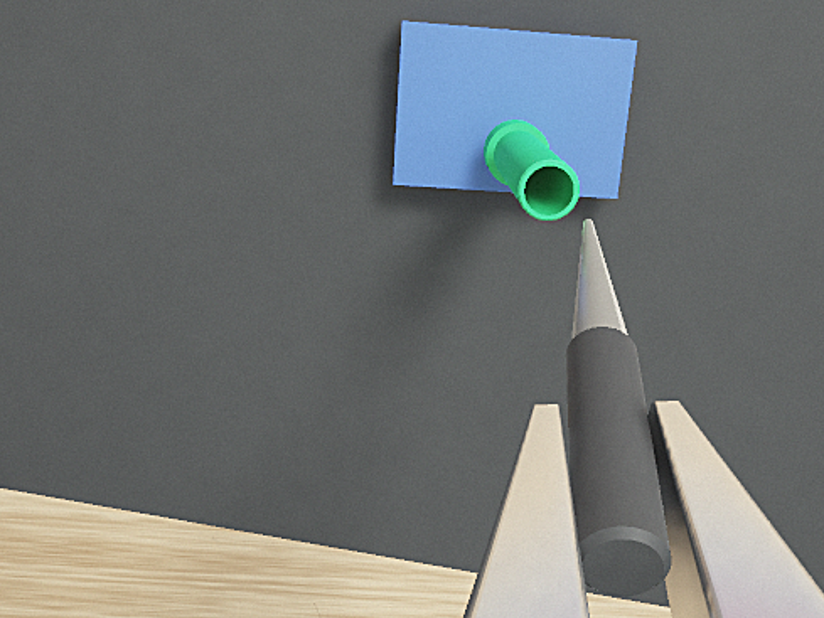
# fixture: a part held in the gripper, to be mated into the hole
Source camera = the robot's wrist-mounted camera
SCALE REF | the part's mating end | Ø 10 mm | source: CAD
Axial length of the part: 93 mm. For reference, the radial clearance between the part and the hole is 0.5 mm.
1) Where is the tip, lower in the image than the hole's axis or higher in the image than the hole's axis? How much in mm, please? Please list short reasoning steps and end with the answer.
Tip at [588, 222], hole at [549, 190]
Gap along the axis ≈ 7.1 mm
Pushed straight in, it lands at [581, 215]
Its miss has a component of 25.2 px toward the bottom of the picture
Scale that way ≈ 4.42 px/mm
Offset = 25.2 / 4.42 = 5.7 mm
Answer: 5.7 mm lower

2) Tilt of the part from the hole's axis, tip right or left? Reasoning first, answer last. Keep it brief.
Tip at [588, 222]
50 mm back along its center line: [601, 356]
If it were straight, that would be at [655, 295]
The difference has a component of 48.1 px left
At about 6.1 px/mm, that's 48.1 / 6.1 = 7.9 mm
Its tail end leans asin(7.9 / 50) = 9° that way, so its tip points right
Answer: right

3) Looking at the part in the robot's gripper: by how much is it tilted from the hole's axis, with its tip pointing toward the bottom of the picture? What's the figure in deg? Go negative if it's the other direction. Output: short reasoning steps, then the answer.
Tip at [588, 222]
50 mm back along its center line: [601, 356]
If it were straight, that would be at [655, 295]
The difference has a component of 63.7 px toward the bottom of the picture
At about 5.85 px/mm, that's 63.7 / 5.85 = 10.9 mm
Its tail end leans asin(10.9 / 50) = 13° that way, so its tip points toward the top of the picture
Answer: -13
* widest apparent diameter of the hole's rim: 51 px
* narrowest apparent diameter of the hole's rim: 48 px
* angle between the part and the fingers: 18 degrees
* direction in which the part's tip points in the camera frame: [0.07, -0.48, 0.88]
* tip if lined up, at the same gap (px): [554, 197]
